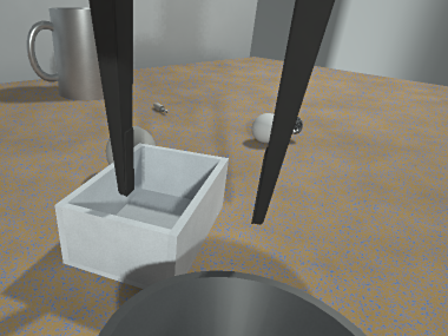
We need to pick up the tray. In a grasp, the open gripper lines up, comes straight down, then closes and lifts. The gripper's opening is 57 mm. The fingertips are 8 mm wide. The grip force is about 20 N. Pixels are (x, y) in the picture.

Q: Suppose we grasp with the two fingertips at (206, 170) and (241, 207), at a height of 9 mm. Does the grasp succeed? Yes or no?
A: No
